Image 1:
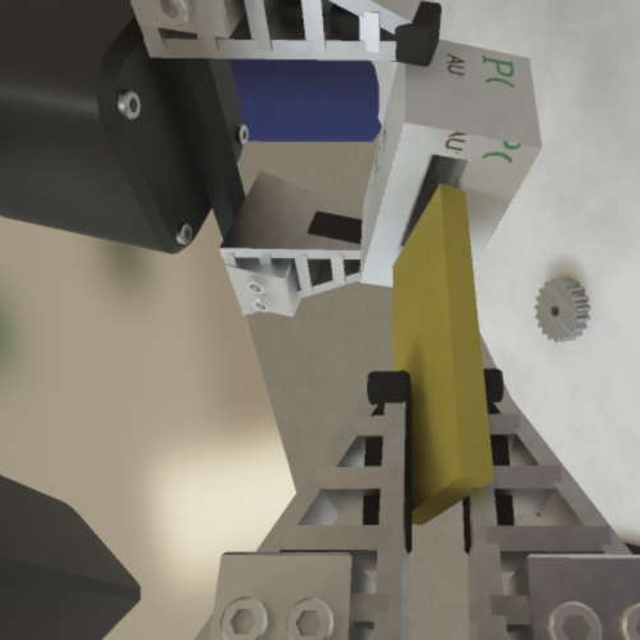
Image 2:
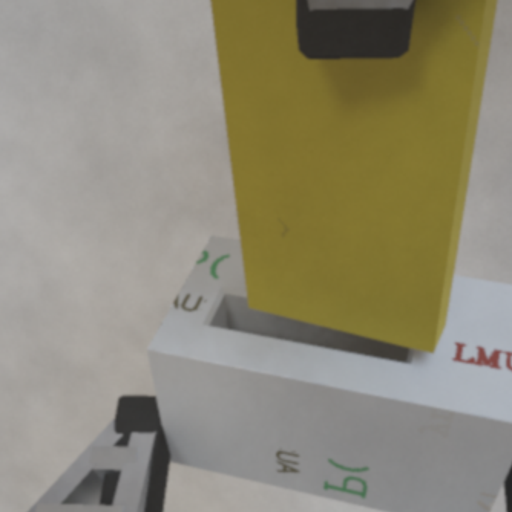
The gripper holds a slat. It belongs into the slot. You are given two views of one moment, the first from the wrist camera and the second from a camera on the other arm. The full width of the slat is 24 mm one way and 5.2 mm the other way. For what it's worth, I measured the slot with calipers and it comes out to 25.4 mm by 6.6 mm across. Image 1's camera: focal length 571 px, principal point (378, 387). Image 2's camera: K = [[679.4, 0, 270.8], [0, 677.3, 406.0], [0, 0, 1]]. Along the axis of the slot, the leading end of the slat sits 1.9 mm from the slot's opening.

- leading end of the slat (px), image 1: (426, 230)
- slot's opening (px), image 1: (431, 209)
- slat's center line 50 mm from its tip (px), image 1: (437, 461)
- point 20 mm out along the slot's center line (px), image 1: (432, 293)
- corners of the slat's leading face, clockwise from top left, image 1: (440, 182), (465, 190), (414, 270), (392, 265)
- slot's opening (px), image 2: (311, 323)
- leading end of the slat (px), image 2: (344, 317)
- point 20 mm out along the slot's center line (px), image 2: (318, 182)
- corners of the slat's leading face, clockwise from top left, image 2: (265, 284), (445, 326), (433, 354), (248, 309)
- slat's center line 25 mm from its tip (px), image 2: (346, 121)
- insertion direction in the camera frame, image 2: [0.01, 0.65, 0.76]
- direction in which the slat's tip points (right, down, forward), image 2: [0.07, 0.67, 0.74]
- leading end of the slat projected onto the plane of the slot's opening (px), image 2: (343, 328)
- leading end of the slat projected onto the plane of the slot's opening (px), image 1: (426, 223)

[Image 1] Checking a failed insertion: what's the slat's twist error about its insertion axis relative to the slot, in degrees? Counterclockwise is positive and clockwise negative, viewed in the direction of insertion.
-9°

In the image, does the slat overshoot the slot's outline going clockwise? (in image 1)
Yes.

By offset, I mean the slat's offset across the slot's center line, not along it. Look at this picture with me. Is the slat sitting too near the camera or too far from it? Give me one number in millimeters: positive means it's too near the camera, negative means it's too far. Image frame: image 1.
-4.0 mm

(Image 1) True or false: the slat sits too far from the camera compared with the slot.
True

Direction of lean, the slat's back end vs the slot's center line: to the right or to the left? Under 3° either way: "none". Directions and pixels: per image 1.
none

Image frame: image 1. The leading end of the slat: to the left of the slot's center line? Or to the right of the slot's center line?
left

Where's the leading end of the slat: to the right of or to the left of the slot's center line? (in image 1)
left

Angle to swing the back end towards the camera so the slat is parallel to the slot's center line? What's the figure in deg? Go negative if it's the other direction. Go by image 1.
-4

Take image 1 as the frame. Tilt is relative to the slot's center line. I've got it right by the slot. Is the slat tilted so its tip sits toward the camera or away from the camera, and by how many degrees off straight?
Tip away from the camera, 4°

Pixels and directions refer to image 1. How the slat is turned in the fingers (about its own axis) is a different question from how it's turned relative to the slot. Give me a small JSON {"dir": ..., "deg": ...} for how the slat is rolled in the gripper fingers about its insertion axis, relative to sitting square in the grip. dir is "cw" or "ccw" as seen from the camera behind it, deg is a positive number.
{"dir": "cw", "deg": 26}

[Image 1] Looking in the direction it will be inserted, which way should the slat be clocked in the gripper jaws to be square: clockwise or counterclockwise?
Counterclockwise

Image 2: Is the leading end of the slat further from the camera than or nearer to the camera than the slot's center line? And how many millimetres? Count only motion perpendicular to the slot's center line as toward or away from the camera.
nearer, 0.6 mm

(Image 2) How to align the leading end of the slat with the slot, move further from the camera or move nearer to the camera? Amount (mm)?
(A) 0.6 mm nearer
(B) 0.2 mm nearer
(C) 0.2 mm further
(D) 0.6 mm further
D

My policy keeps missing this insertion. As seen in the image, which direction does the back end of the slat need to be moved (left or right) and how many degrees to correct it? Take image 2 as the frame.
Right, 4 degrees

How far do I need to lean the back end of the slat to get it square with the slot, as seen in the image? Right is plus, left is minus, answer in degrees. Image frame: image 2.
4°
